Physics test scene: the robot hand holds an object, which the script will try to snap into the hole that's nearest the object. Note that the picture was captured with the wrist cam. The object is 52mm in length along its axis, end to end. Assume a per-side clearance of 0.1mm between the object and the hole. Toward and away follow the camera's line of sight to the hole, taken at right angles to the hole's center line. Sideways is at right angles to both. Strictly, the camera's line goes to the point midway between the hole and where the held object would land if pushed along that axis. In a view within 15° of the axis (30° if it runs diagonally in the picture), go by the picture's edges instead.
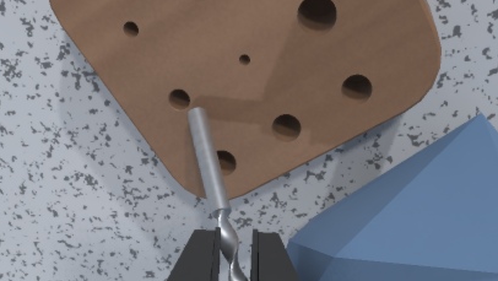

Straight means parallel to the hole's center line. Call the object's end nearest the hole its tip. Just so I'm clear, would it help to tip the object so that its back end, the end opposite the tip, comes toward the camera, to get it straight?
Yes

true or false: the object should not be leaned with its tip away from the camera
false

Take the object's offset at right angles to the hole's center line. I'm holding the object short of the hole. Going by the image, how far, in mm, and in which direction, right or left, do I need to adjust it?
4.0 mm, left

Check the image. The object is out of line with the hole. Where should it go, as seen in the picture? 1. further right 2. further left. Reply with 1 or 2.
2

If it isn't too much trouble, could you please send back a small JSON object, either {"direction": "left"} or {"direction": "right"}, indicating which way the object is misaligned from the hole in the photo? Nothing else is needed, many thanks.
{"direction": "right"}

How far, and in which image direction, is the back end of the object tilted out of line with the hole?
33° to the right

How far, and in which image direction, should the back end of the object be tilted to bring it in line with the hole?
33° to the left

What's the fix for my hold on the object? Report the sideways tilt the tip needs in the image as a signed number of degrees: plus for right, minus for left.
33°
